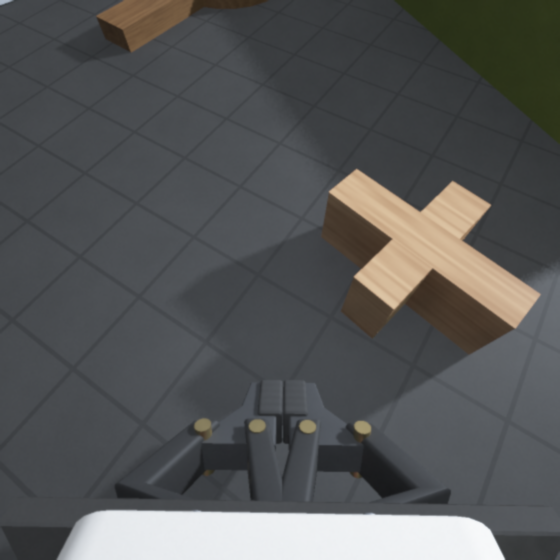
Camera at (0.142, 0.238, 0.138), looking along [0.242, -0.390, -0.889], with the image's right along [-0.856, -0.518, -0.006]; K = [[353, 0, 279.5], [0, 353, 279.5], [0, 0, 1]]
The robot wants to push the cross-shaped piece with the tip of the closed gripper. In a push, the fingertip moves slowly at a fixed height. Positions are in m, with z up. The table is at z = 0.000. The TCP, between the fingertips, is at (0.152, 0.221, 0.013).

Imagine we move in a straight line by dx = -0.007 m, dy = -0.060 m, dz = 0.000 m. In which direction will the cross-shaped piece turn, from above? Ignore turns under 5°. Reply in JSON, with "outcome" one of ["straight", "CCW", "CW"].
{"outcome": "CW"}
